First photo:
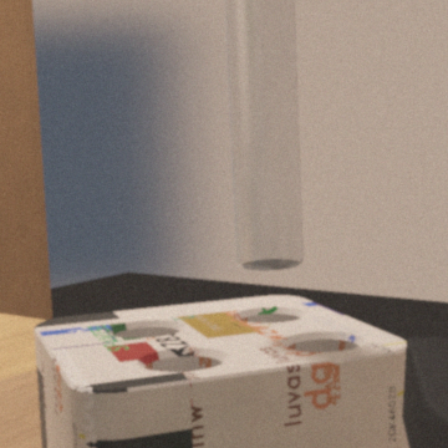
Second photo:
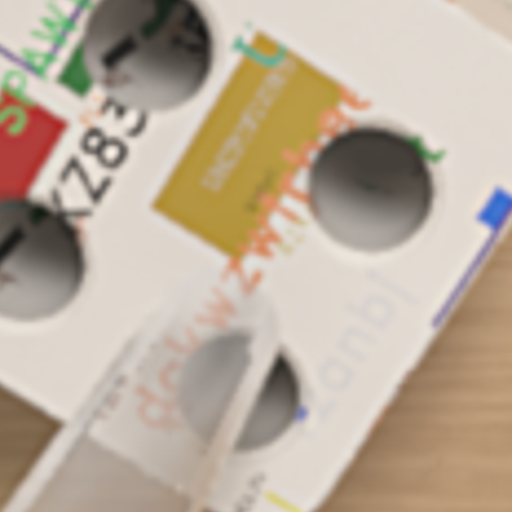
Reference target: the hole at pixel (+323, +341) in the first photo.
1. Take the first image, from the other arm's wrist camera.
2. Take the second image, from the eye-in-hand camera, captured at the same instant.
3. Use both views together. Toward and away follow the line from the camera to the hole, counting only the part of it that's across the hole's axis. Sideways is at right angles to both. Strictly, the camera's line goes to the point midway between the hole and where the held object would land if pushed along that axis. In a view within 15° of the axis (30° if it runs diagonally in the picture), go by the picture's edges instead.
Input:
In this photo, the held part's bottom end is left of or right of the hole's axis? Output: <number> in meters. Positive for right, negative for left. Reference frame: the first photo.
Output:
-0.011

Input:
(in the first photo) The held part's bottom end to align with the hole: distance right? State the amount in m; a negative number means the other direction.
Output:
0.011

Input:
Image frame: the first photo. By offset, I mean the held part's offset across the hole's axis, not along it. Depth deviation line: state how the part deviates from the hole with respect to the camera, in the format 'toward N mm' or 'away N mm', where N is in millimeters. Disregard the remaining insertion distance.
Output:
away 7 mm

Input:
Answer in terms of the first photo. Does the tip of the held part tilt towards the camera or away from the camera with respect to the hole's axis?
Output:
Away

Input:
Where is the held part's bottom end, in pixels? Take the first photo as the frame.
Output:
[270, 264]

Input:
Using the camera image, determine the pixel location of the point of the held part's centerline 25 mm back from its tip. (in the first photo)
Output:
[265, 144]

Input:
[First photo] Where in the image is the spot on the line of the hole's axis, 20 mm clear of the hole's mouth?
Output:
[321, 243]

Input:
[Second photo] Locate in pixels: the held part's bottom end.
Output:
[217, 327]

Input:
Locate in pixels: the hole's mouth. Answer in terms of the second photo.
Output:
[237, 397]

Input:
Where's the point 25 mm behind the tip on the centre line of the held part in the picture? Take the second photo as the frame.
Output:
[174, 398]

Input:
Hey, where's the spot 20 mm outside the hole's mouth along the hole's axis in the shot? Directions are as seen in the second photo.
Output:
[214, 452]

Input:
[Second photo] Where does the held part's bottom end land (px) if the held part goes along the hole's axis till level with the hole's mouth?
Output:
[234, 292]

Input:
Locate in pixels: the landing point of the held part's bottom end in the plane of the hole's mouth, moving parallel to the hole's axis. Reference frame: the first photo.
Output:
[272, 334]

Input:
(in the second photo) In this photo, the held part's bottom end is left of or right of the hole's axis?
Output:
Left

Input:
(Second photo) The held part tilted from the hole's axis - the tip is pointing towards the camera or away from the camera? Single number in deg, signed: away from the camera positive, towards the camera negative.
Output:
-1.3

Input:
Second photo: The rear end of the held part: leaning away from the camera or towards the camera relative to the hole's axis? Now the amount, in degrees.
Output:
1.3° away
